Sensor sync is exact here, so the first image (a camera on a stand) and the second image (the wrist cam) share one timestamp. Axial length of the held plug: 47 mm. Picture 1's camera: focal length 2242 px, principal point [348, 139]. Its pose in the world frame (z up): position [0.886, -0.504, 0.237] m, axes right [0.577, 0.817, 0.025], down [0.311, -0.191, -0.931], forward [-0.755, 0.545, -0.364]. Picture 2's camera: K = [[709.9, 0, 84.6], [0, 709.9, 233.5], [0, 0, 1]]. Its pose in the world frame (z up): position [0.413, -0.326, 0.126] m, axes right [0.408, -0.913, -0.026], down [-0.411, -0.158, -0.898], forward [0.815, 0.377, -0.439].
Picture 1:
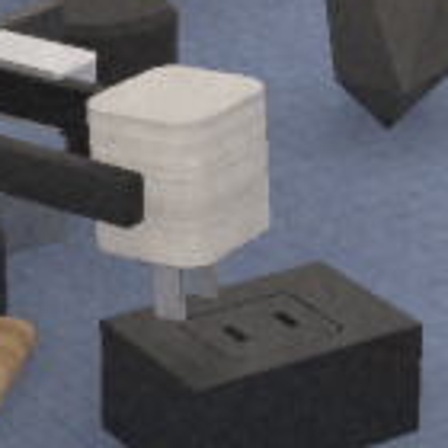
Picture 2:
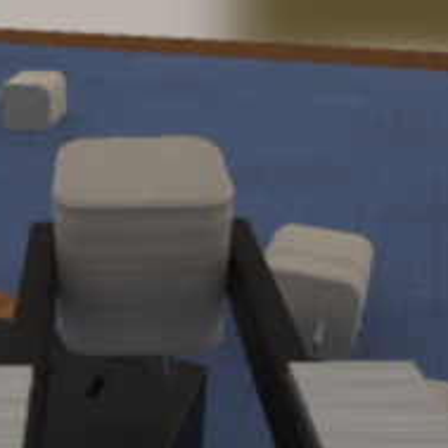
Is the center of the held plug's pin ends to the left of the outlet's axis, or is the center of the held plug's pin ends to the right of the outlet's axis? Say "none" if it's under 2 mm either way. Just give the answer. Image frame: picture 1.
left
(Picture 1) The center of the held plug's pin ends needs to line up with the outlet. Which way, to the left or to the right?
right
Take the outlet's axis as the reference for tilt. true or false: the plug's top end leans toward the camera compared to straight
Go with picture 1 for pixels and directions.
false
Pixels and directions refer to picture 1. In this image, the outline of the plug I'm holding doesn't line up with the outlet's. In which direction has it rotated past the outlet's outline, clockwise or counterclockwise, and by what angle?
Counterclockwise, 23°.
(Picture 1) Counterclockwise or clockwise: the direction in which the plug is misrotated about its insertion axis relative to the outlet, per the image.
counterclockwise
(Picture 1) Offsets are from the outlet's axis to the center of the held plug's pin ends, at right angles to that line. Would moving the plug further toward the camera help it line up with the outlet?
No
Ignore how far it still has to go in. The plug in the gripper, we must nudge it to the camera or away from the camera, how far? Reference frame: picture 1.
Away from the camera, 7.5 mm.
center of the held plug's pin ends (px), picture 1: [188, 307]
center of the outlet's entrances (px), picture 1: [260, 326]
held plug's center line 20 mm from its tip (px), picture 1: [183, 218]
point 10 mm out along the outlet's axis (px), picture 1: [261, 283]
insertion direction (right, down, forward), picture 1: [-0.02, 0.93, 0.36]
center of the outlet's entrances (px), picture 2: [70, 380]
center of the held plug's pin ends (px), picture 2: [138, 373]
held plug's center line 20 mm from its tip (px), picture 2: [138, 294]
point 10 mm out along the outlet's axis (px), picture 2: [68, 343]
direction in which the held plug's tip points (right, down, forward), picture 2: [0.03, 0.87, 0.50]
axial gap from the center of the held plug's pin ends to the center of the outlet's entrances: 0.79 cm
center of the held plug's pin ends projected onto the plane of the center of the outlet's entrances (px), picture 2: [137, 403]
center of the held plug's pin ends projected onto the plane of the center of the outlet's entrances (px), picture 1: [188, 342]
